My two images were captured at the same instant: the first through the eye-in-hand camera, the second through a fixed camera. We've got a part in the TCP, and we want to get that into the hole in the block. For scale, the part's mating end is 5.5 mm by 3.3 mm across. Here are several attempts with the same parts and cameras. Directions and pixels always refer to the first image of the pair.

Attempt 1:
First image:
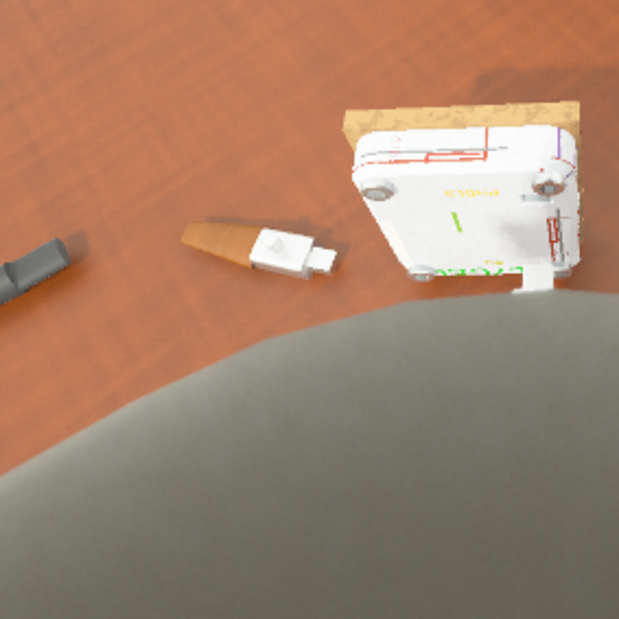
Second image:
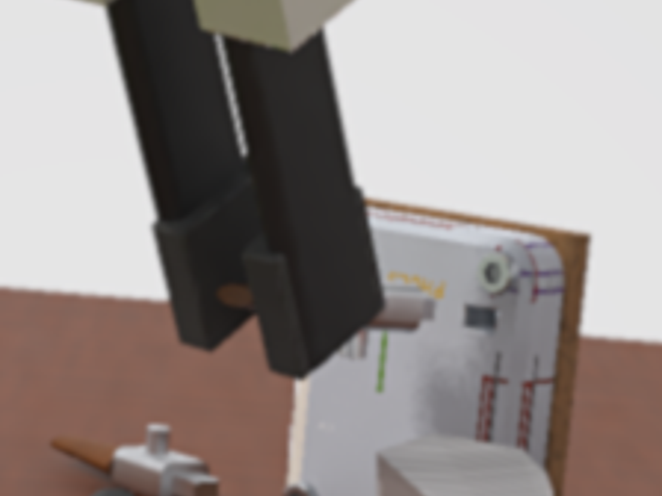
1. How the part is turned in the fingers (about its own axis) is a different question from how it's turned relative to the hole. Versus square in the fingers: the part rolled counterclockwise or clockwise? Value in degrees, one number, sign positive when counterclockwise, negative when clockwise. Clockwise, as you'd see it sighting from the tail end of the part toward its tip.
6

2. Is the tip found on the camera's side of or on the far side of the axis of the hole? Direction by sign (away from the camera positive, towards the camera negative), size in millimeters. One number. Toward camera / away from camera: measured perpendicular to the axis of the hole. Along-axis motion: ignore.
-3

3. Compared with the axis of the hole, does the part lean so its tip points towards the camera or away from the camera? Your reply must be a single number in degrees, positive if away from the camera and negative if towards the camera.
5

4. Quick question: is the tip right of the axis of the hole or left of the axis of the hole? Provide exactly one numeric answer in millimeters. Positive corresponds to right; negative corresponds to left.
1

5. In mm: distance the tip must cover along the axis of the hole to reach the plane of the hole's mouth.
16 mm

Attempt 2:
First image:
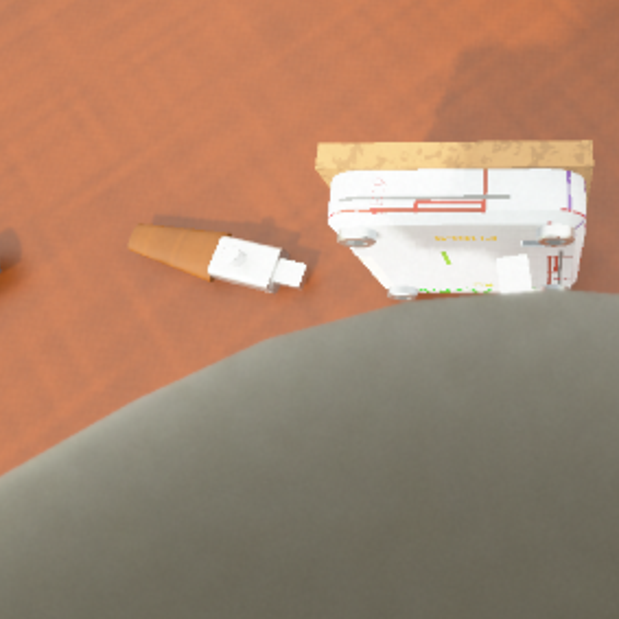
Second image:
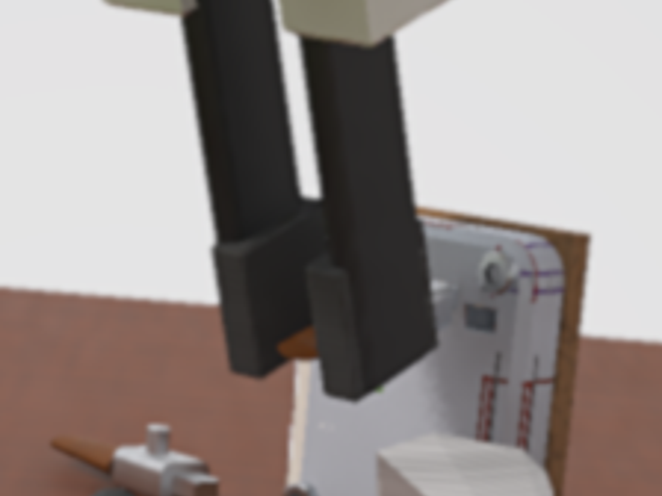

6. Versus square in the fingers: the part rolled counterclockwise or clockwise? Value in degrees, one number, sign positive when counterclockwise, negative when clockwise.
-1

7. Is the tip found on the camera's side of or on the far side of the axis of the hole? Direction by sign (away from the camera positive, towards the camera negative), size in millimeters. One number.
-3

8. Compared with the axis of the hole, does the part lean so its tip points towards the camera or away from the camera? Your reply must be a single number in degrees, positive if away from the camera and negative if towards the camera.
-7

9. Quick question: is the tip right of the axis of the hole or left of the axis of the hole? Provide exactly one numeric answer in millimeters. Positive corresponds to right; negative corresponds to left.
-5

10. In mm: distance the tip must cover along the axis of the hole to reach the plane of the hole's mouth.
4 mm

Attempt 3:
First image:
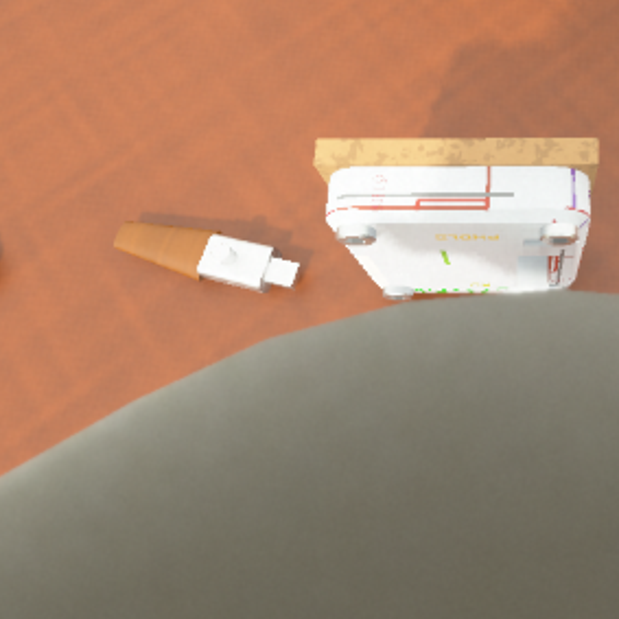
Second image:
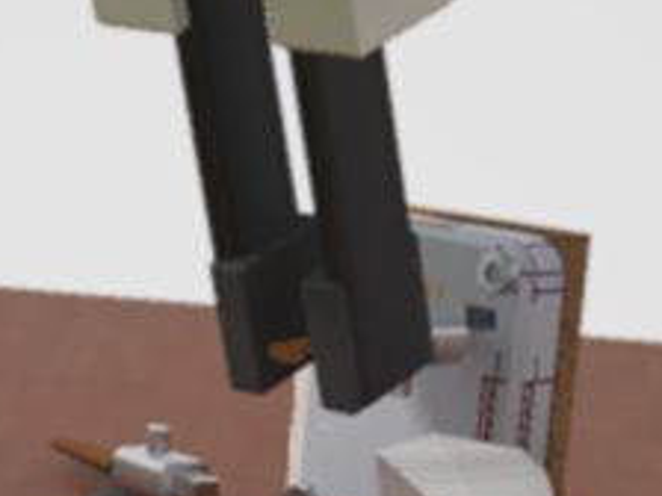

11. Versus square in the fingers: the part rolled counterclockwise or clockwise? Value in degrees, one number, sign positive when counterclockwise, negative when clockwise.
-1

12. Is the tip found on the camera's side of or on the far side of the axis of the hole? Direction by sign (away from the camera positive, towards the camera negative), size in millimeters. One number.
3

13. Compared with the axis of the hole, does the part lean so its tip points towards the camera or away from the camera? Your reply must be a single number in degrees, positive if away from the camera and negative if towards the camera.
0

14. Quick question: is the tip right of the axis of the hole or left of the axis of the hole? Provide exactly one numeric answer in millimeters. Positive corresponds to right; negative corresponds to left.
-1

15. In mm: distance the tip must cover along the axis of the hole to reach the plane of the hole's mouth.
2 mm

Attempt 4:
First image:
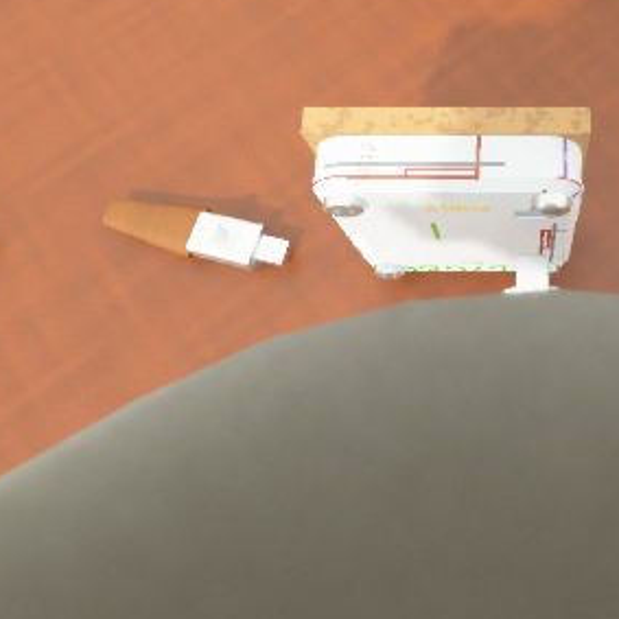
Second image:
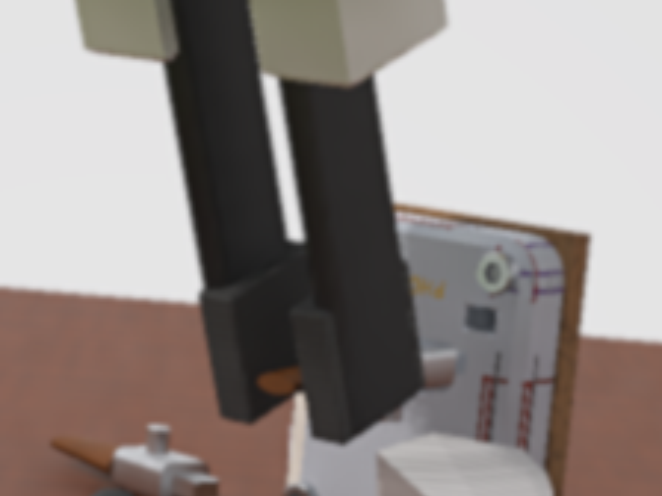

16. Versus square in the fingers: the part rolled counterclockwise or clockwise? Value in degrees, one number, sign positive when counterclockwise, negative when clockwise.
0

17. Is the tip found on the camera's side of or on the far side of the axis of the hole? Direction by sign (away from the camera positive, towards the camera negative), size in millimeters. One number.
6

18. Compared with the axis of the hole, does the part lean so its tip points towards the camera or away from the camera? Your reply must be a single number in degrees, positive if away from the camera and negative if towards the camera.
-1

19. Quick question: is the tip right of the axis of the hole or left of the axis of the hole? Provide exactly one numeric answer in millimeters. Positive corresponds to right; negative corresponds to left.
0

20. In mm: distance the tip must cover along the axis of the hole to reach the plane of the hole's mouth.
6 mm

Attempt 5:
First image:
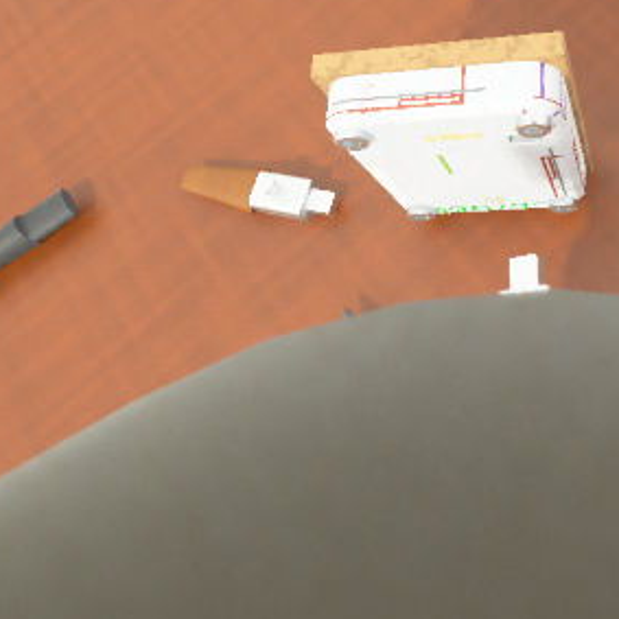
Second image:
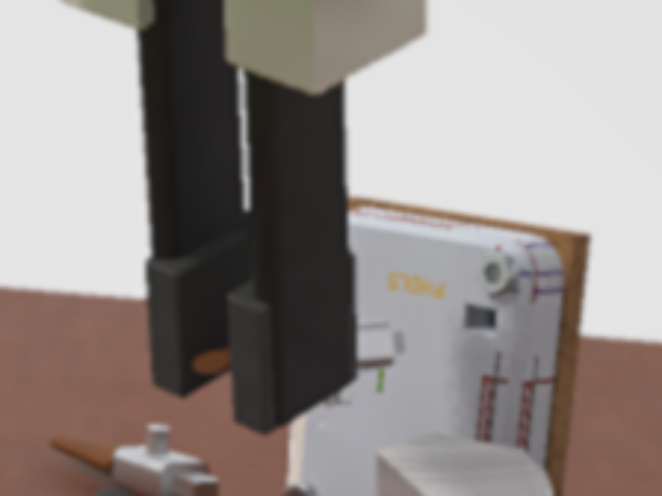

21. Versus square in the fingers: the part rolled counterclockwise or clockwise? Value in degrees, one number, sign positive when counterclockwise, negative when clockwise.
27

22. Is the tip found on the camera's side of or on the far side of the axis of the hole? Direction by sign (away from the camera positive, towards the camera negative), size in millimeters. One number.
3

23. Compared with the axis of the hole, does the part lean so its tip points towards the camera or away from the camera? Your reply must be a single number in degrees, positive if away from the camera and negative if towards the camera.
1

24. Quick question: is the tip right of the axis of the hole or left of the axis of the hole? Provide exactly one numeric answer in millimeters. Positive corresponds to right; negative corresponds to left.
0

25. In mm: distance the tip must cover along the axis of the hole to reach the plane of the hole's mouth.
23 mm

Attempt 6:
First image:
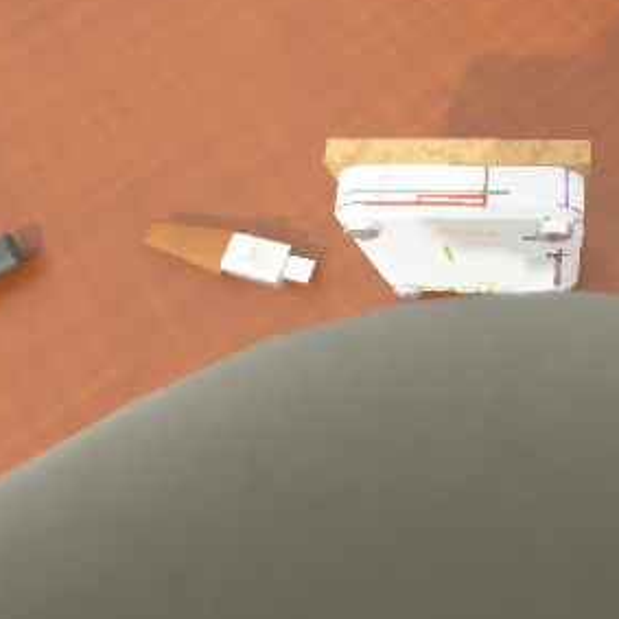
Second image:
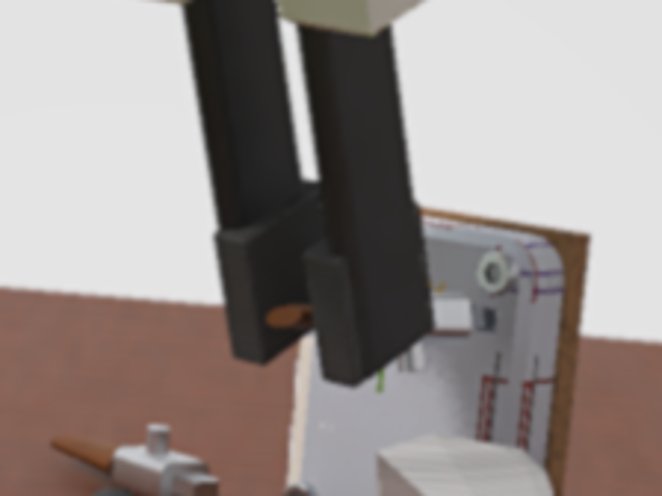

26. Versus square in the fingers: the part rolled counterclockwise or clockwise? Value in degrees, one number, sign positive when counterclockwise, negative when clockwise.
18

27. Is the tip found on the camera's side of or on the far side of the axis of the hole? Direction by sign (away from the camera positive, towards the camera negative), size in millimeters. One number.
0

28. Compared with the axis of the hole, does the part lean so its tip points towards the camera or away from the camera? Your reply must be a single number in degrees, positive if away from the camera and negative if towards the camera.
3

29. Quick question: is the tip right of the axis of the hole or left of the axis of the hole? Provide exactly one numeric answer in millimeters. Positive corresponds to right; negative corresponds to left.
1

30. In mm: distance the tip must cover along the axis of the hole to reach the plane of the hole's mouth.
4 mm
